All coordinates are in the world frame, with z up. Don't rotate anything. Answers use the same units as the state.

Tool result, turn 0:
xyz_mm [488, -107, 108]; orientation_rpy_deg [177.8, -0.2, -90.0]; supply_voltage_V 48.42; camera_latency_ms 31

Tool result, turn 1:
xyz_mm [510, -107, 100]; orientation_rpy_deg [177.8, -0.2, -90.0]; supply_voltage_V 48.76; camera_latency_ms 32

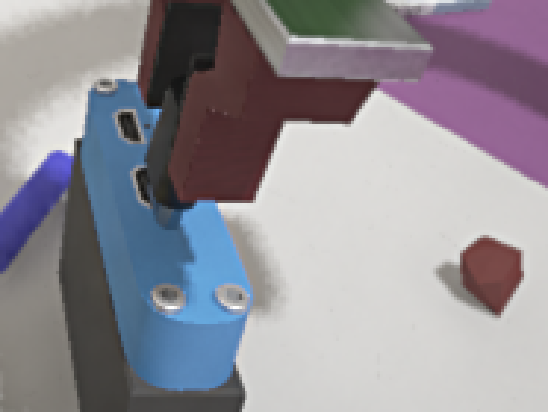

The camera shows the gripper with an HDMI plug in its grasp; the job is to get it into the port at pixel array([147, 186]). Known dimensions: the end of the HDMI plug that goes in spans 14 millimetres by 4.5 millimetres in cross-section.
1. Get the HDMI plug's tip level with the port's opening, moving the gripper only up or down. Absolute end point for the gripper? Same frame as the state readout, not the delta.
[510, -107, 98]

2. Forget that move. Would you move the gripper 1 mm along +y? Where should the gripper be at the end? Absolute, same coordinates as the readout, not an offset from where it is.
[510, -106, 100]

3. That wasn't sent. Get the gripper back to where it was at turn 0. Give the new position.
[488, -107, 108]
